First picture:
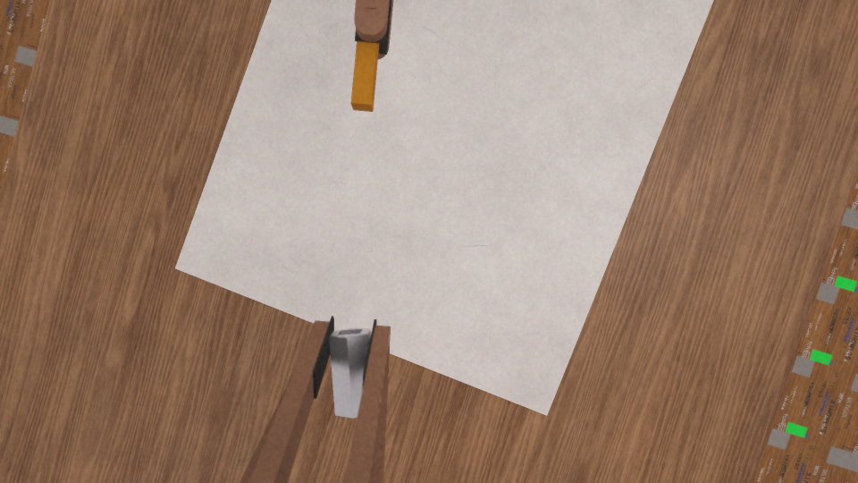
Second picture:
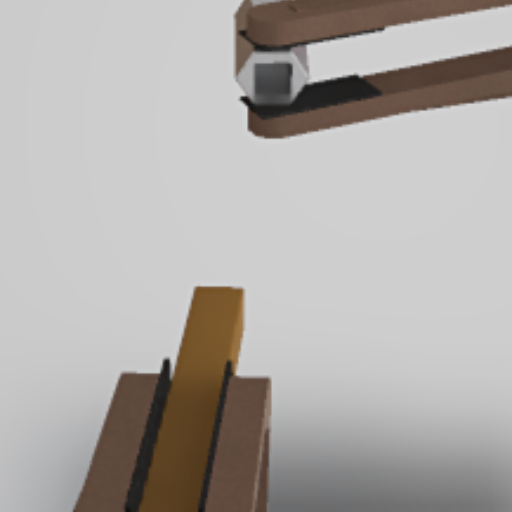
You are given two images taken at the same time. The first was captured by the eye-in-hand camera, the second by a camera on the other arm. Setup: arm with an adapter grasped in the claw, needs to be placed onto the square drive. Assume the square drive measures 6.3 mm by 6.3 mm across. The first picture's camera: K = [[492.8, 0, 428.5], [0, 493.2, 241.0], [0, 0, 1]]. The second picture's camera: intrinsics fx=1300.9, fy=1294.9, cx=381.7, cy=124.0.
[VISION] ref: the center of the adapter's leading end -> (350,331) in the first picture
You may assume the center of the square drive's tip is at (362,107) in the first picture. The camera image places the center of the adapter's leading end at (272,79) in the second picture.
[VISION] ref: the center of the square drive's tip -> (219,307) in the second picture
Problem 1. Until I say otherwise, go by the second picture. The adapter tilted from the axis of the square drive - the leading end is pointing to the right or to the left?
Right
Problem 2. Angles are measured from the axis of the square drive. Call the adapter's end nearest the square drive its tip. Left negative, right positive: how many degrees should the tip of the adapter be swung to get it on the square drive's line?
-8°
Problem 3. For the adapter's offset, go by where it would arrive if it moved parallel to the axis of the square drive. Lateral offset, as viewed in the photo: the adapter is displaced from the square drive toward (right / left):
Right
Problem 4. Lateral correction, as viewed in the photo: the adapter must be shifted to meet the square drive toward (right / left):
Left
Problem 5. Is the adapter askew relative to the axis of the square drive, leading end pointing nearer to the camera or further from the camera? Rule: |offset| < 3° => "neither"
Further
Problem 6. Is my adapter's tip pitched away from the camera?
Yes.
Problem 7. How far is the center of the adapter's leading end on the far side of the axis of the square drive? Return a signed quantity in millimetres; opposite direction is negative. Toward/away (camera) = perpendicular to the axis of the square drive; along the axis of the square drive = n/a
-2.9
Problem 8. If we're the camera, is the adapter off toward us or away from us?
toward us
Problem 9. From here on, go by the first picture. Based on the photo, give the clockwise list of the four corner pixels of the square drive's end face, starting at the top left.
(350,102), (371,104), (373,111), (353,110)
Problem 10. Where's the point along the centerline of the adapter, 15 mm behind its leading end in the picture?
(353,382)
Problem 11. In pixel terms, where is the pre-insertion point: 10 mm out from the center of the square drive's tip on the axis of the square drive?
(359,138)
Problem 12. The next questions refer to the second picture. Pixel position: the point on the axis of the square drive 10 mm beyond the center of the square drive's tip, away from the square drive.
(228,266)
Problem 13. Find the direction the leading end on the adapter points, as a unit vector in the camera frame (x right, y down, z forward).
[0.10, 0.56, -0.82]
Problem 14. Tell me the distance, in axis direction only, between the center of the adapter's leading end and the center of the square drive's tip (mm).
68.8
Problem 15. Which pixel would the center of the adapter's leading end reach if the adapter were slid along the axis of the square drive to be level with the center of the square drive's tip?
(228,289)
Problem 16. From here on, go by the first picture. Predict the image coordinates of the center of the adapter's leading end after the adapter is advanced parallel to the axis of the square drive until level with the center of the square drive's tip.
(370,106)
